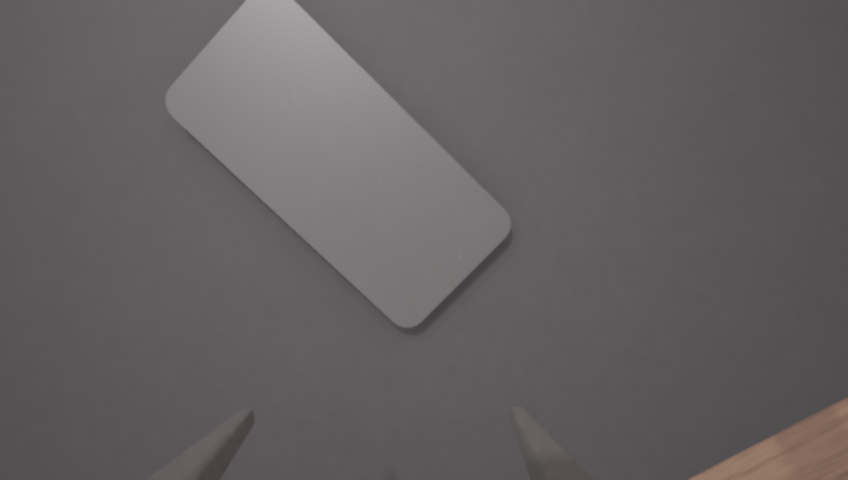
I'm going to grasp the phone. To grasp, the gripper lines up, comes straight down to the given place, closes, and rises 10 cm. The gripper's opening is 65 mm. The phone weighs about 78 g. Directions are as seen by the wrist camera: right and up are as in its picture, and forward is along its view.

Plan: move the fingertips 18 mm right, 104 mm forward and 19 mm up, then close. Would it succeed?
No

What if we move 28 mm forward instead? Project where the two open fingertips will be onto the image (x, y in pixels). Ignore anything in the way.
[285, 383] and [494, 381]

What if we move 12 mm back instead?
[235, 436] and [519, 433]

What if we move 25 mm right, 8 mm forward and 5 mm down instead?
[358, 422] and [598, 420]

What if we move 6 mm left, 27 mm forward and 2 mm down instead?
[266, 390] and [476, 388]

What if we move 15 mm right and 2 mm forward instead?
[314, 414] and [566, 411]

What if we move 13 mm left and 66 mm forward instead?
[279, 354] and [445, 353]

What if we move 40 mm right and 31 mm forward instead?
[415, 380] and [618, 378]

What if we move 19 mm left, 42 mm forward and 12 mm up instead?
[241, 336] and [431, 334]
